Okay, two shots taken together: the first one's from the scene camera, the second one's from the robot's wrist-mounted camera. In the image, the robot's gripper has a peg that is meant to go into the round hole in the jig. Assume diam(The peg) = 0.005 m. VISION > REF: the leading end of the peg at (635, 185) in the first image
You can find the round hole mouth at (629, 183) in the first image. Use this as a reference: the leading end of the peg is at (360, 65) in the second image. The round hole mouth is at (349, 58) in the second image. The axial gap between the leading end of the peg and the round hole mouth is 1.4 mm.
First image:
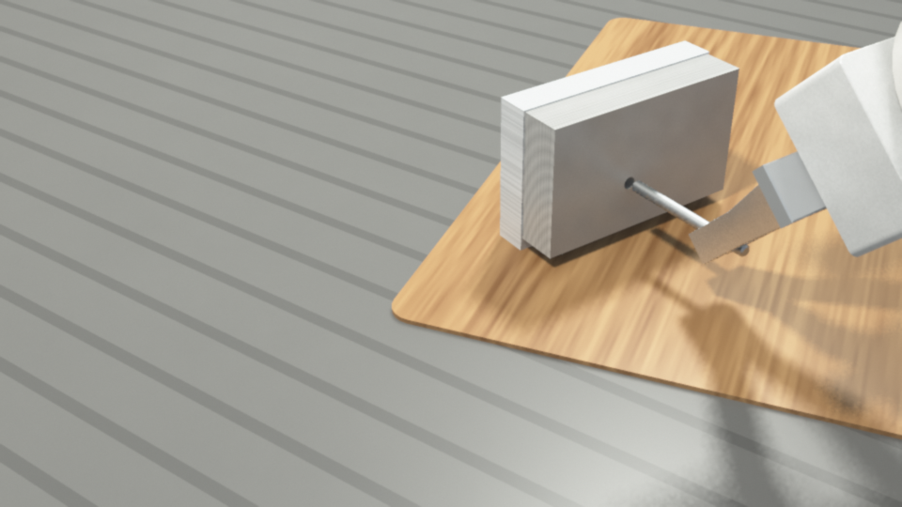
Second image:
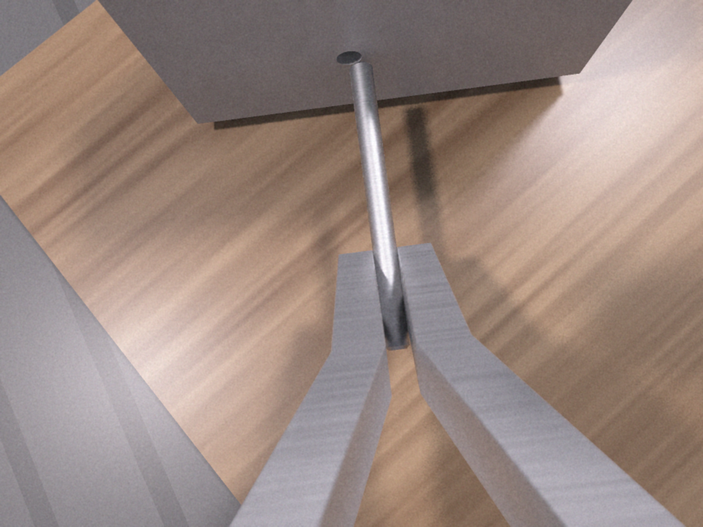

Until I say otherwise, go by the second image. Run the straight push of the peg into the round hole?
No. Shift the peg 2.2 mm to the left and 1.2 mm toward the viewer. Then guide it straight in.
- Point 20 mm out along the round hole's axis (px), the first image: (663, 203)
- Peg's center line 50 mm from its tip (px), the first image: (724, 239)
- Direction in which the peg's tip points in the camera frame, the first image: [-0.56, -0.45, 0.70]
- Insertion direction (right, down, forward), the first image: [-0.56, -0.45, 0.70]
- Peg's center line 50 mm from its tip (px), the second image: (390, 295)
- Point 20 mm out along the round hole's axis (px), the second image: (360, 147)
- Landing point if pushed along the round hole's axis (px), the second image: (359, 59)
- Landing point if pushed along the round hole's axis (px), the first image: (633, 183)
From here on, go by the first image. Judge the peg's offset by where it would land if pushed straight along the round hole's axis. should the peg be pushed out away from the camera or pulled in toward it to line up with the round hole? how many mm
pulled in toward the camera, 2.4 mm
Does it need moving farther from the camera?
No.
